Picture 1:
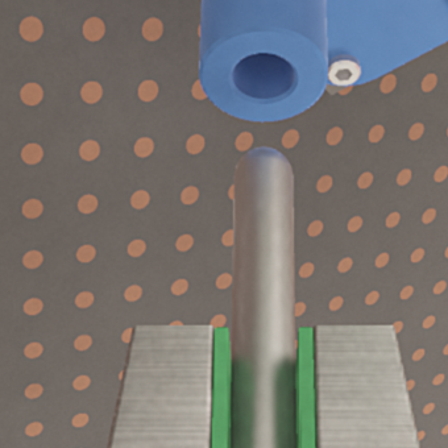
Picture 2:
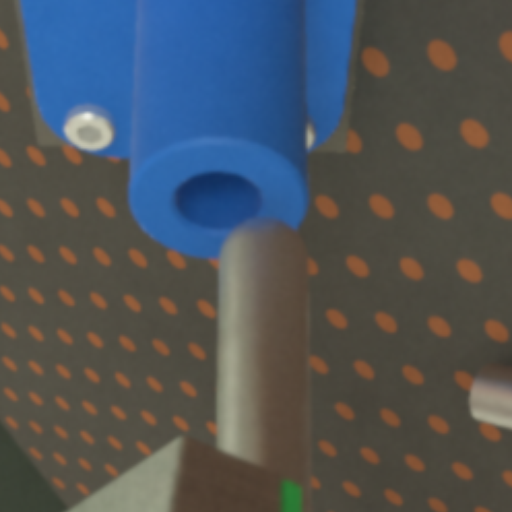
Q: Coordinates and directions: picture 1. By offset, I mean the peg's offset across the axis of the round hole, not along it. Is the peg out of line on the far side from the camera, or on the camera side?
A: On the far side from the camera, 6.0 mm.
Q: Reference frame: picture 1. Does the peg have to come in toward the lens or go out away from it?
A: in
